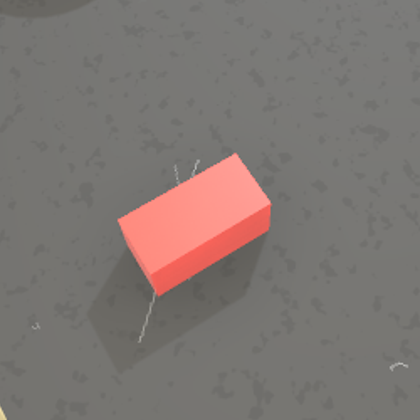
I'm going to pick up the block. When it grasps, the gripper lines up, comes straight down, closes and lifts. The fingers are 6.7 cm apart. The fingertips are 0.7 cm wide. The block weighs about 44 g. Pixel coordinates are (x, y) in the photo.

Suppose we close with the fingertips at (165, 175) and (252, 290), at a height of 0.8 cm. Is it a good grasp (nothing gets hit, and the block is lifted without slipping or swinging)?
Yes
